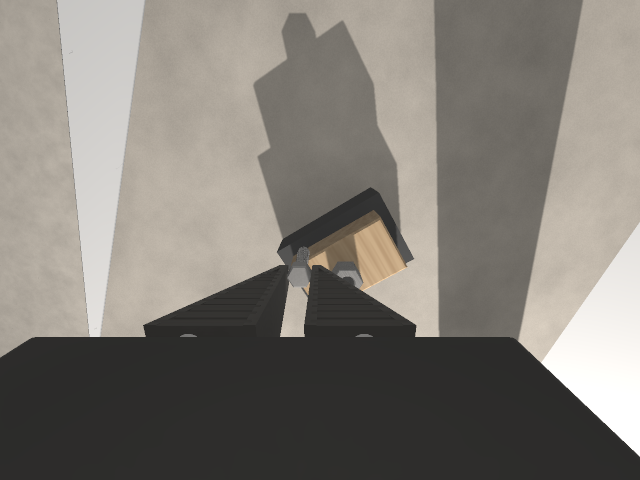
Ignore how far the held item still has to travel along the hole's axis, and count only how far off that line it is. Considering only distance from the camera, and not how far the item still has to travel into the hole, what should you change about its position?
Move it farther from the camera
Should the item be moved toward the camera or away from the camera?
away from the camera
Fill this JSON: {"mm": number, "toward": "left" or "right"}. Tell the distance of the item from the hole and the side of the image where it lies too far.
{"mm": 21.7, "toward": "left"}
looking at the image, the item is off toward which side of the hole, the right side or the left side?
the left side
